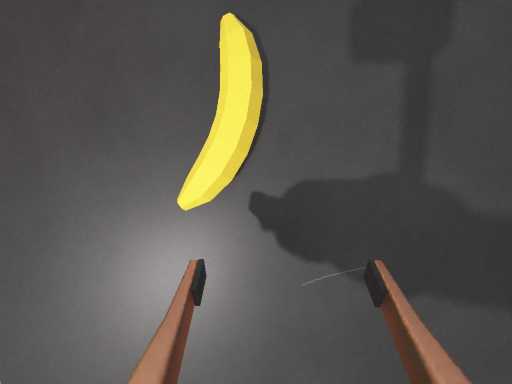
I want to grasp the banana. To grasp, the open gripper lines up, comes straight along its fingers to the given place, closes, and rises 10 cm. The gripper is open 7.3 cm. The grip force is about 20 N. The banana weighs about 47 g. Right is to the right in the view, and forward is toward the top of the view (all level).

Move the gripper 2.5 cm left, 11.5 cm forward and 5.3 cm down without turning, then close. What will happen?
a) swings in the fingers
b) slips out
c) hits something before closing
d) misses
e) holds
e

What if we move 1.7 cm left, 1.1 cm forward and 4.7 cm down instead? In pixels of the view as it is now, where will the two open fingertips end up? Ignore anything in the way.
(194, 225) and (310, 225)

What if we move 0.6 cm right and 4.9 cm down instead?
(231, 242) and (346, 242)
